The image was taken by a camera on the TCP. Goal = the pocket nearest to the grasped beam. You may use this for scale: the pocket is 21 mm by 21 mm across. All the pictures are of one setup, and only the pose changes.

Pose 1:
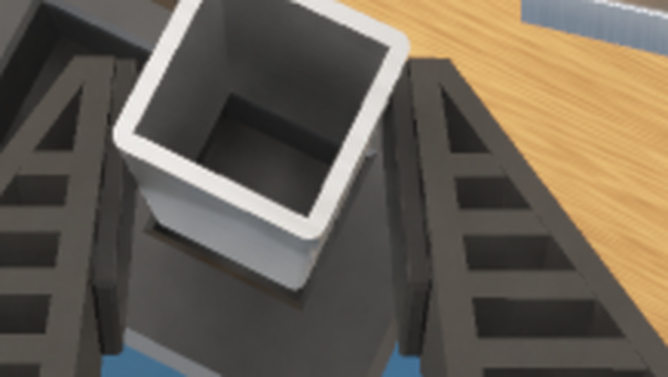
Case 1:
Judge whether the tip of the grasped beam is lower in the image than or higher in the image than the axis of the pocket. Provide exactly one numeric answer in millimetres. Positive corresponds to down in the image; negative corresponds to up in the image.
0.4
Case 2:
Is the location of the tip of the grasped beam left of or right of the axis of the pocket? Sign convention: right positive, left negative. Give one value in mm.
0.1
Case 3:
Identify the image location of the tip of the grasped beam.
(261, 181)
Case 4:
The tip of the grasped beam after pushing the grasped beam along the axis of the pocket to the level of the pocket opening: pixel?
(261, 195)
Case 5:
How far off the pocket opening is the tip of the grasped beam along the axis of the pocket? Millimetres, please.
Unclear from nearly end-on: probably 0 to 18 mm. A look from the side would settle it.

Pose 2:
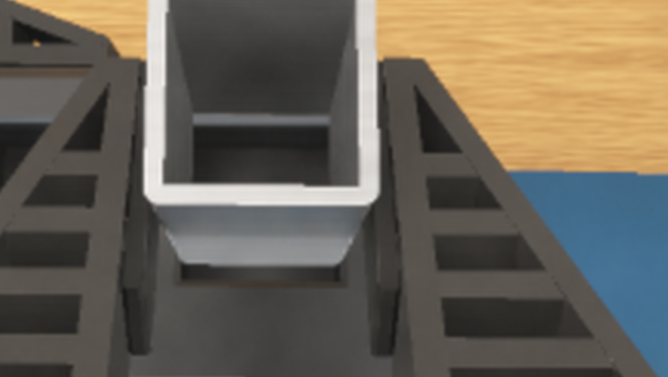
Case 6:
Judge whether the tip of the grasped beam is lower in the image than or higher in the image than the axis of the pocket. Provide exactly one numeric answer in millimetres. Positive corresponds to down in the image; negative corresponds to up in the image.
0.0
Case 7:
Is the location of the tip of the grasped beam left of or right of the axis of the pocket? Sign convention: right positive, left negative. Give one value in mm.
0.0
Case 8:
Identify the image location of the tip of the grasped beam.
(261, 181)
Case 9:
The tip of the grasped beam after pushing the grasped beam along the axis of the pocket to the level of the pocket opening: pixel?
(261, 200)
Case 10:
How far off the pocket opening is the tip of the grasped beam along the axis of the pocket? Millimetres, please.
Unclear from nearly end-on: probably 3 to 23 mm. A look from the side would settle it.
